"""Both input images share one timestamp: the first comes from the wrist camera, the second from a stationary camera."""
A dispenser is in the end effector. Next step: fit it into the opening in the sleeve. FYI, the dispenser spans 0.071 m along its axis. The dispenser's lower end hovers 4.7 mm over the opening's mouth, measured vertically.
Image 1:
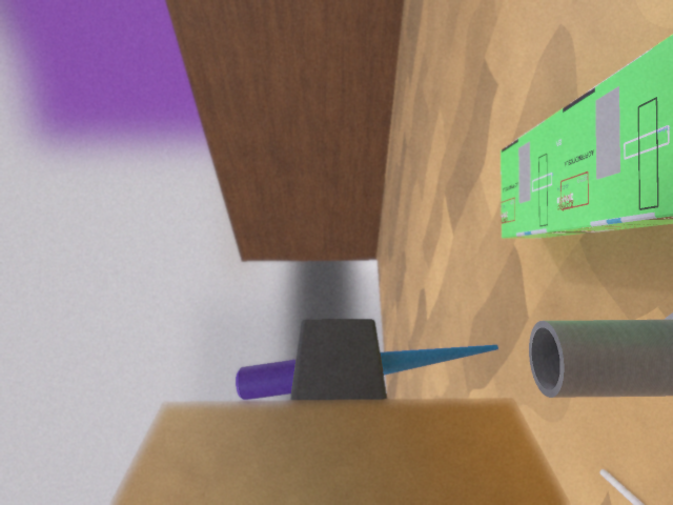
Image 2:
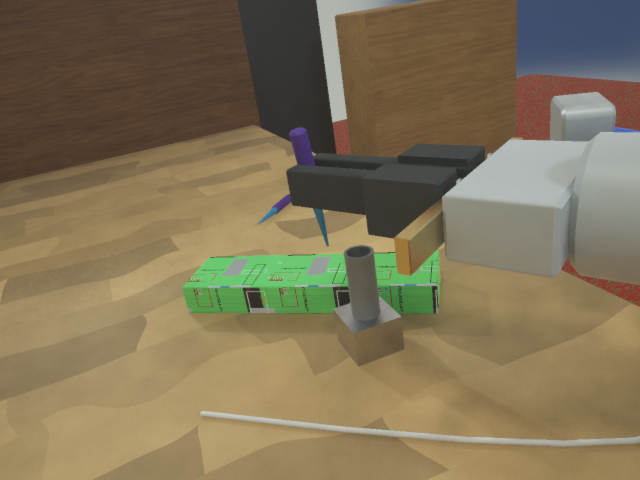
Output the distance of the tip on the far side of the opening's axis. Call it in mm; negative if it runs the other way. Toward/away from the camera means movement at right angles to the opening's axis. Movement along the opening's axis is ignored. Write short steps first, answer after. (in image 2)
Image 2: tip at [327, 245], opening at [358, 251]
Image 1: tip at [497, 347], opening at [544, 358]
Let g be the gap along the axis, d the offset away from image 2's camera, and s the offset to the right in image 2
s ≈ -16.9 mm
In image 2 it looks 5.5 mm out along the axis: 0.9 g + 0.44 d + 0.01 s = 5.5
In image 1 it looks -3.1 mm across the axis (down is positive): -1.0 d - 0.02 s = -3.1
Solving: g = 4.6 mm, d = 3.4 mm
So: 3.4
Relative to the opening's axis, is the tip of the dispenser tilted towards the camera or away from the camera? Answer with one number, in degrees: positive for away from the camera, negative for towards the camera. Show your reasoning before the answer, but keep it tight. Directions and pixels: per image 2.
If it were straight, the dispenser would be seen about 65° from end-on
It's seen about 58° from end-on
Its rear end leans 65 - 58 = 7° towards the camera, so its tip points away from the camera
So: 7
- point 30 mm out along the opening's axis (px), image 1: [414, 359]
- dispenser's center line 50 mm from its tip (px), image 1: [313, 373]
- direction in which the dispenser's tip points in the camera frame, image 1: [0.99, -0.15, -0.04]
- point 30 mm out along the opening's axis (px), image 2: [352, 202]
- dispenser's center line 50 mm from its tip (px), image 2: [307, 167]
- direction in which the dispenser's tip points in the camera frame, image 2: [0.22, 0.83, 0.52]
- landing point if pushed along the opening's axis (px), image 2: [328, 253]
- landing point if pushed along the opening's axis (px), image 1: [514, 346]
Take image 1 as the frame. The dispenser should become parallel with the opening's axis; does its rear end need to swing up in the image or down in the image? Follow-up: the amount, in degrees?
up, 7°
